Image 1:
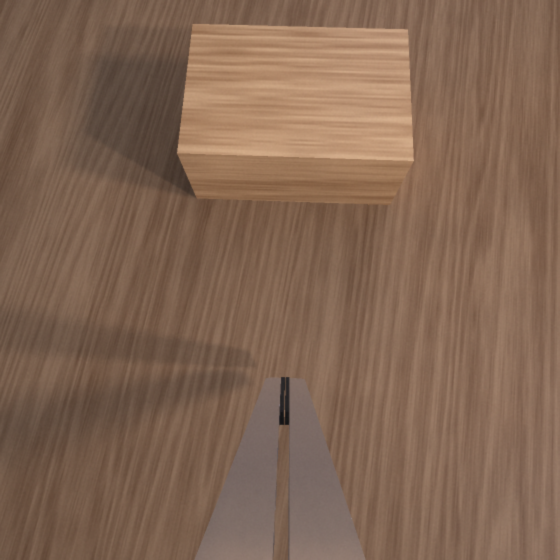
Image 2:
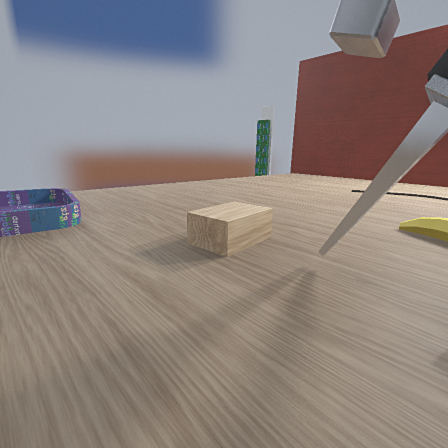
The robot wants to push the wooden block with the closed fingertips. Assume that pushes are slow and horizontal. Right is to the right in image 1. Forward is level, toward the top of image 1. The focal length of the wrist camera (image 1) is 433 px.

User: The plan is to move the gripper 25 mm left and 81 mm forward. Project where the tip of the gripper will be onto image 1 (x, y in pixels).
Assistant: (218, 161)

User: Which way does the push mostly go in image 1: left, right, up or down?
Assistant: up

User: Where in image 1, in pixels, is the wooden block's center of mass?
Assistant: (296, 118)

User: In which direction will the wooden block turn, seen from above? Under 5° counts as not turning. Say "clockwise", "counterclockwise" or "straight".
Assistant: clockwise
